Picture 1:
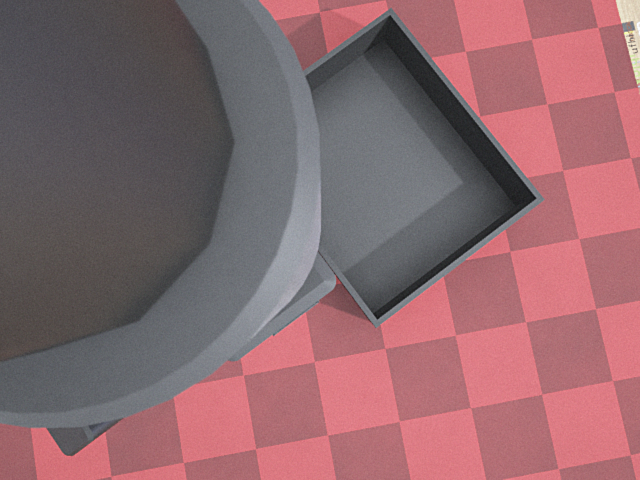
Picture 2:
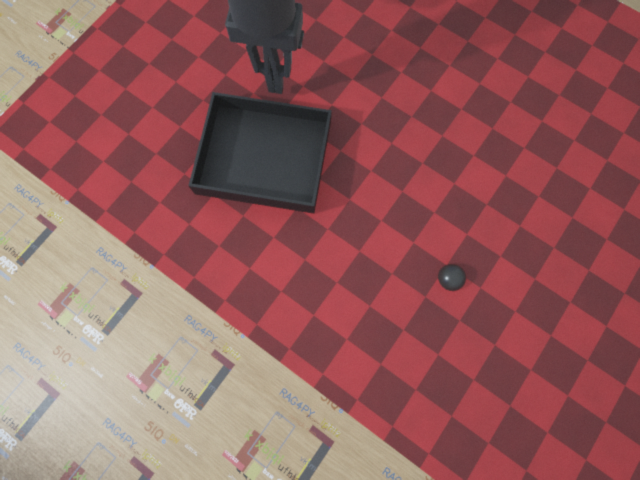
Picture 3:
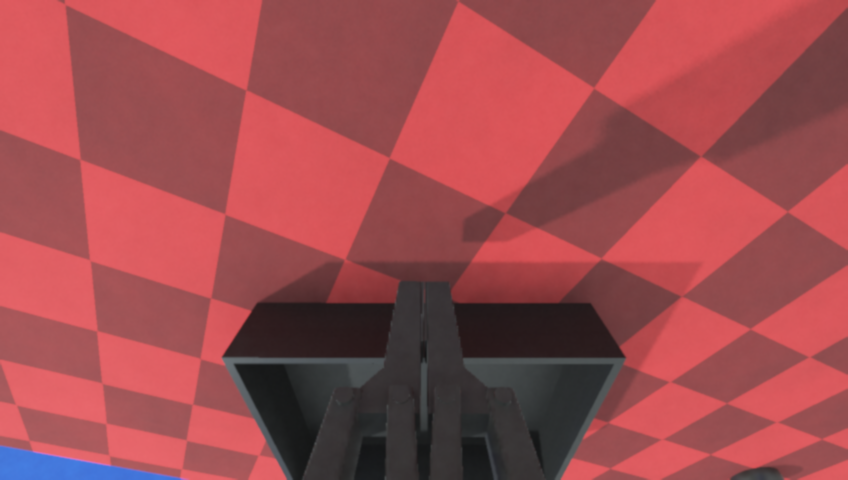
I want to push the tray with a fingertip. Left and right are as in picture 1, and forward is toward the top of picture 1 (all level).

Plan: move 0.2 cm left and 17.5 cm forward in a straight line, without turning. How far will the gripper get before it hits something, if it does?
About 3.6 cm
